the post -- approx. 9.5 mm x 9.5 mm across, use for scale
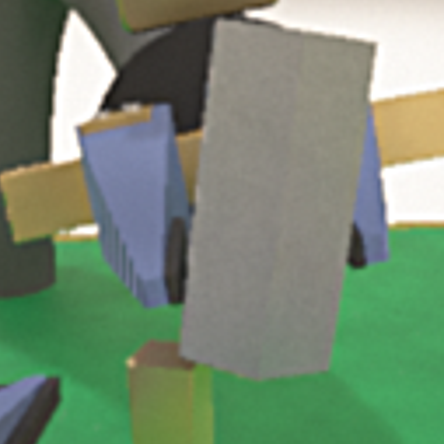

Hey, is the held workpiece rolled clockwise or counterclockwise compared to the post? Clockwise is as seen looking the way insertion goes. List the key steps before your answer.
Across its lower end, its midline runs from (180, 343) to (322, 357)
Matched to the post, that would run from (183, 337) to (322, 364)
So it's rolled about 16° counterclockwise
So: Counterclockwise

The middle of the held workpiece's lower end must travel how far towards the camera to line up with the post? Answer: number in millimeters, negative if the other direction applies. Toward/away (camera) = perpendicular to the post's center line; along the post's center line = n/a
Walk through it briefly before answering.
Lower end at (251, 350), post at (169, 354)
Gap along the axis ≈ 1.5 mm
Pushed straight on, it lands at (251, 361)
Its miss has a component of 8.3 px closer to the camera
Scale that way ≈ 2.79 px/mm
Offset = 8.3 / 2.79 = 3.0 mm
So: -3.0

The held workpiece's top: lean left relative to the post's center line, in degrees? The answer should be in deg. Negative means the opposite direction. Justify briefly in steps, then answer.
Lower end at (251, 350)
30 mm back along its center line: (281, 126)
If it were straight, that would be at (251, 125)
The difference has a component of 31.1 px right
At about 7.97 px/mm, that's 31.1 / 7.97 = 3.9 mm
Its top leans asin(3.9 / 30) = 7° that way, so its lower end points left
So: -7

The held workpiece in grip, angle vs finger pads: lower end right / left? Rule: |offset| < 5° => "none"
Left

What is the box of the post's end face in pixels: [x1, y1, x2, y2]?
[125, 339, 212, 370]

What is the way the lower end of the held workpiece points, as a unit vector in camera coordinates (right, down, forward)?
[-0.13, 0.96, 0.26]

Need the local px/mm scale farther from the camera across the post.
2.7

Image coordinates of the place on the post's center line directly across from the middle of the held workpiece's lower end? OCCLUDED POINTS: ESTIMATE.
(169, 344)
